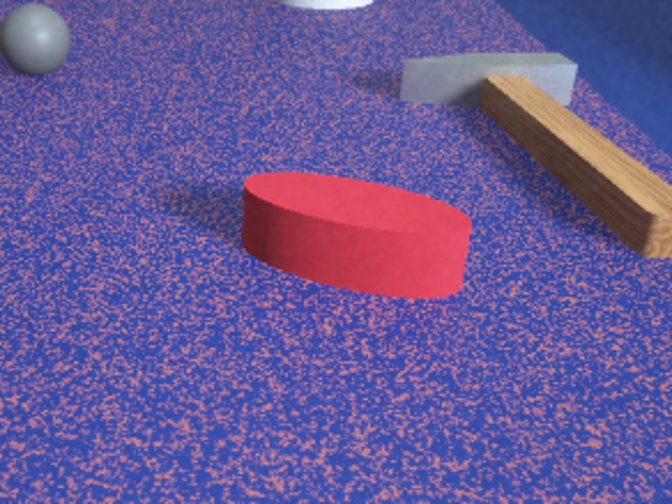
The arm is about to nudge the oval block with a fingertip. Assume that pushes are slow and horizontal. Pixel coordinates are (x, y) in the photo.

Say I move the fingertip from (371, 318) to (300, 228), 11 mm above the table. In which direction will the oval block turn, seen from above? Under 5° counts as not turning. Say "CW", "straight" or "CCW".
CW

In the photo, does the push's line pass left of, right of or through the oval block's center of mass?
Left of it

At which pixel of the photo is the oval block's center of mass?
(349, 231)
